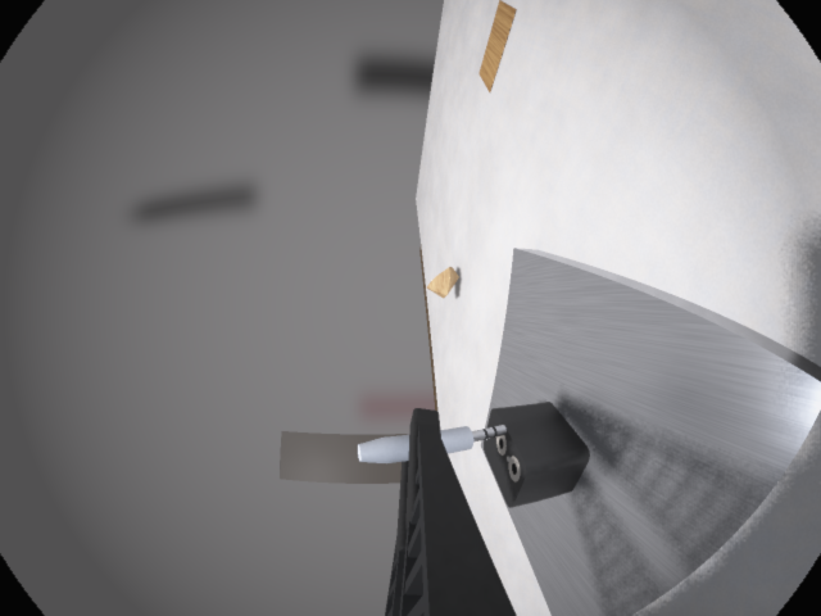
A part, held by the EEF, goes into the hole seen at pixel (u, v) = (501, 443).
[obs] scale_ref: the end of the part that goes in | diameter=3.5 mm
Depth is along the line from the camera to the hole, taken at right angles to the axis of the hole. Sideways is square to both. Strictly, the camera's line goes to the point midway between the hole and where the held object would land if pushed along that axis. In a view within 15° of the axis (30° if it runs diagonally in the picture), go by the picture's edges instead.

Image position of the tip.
[504, 429]

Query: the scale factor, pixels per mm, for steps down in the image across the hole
2.8

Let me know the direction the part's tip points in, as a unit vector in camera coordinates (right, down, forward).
[0.95, 0.01, 0.33]

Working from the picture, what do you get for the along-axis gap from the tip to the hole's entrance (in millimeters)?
1.7 mm

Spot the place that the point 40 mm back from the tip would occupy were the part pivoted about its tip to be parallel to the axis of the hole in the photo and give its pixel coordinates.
[379, 438]

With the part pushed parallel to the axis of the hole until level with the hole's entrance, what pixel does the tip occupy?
[509, 429]

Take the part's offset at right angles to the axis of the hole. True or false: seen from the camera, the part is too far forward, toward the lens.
True

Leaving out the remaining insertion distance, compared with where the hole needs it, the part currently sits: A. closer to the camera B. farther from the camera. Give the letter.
A

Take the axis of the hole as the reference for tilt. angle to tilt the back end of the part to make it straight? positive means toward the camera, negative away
-12°

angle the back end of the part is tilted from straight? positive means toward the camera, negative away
+12°

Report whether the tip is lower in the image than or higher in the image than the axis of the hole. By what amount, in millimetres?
higher, 4.6 mm

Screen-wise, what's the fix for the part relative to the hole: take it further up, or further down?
Take it further down on the screen.
